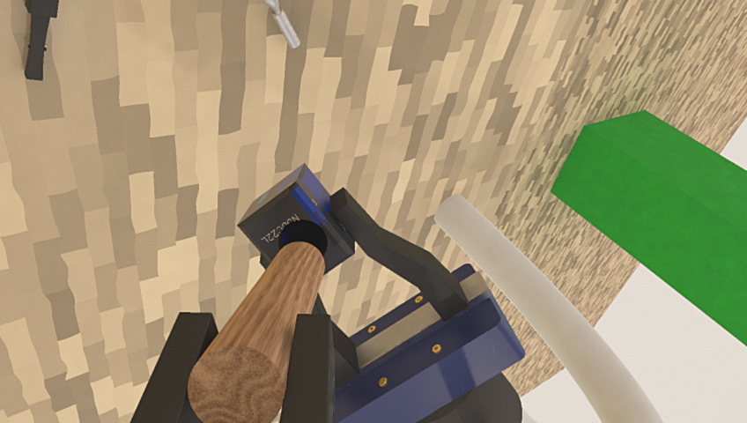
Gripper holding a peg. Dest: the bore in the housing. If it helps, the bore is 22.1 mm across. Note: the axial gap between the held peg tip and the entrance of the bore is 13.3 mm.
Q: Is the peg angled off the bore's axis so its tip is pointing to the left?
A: no
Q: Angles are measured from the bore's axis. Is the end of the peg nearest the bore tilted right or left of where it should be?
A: right
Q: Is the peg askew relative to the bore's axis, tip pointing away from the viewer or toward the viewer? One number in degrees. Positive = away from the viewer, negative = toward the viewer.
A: 8
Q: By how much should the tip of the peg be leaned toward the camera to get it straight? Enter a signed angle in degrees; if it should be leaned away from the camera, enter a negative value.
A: 8°
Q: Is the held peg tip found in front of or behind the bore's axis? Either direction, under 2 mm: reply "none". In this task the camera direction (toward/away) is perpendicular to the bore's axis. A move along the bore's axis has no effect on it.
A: behind
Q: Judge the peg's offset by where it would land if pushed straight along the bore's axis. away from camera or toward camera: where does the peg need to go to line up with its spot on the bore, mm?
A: toward camera, 5 mm
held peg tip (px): (299, 266)
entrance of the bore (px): (303, 243)
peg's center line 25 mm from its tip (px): (291, 282)
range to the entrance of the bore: 24.4 cm
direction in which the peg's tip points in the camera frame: [-0.01, -0.15, 0.99]
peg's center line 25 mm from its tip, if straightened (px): (292, 292)
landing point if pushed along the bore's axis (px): (302, 254)
